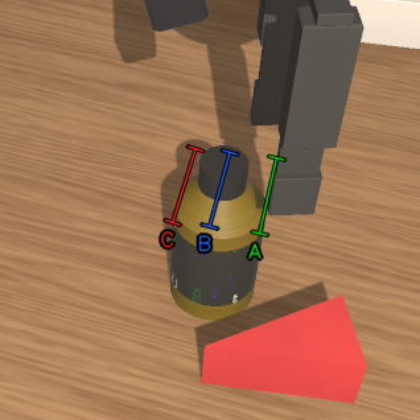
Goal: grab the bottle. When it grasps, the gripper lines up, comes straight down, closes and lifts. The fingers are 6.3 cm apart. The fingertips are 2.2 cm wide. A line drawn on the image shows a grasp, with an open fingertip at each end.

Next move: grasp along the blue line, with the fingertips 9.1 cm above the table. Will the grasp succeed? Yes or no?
Yes
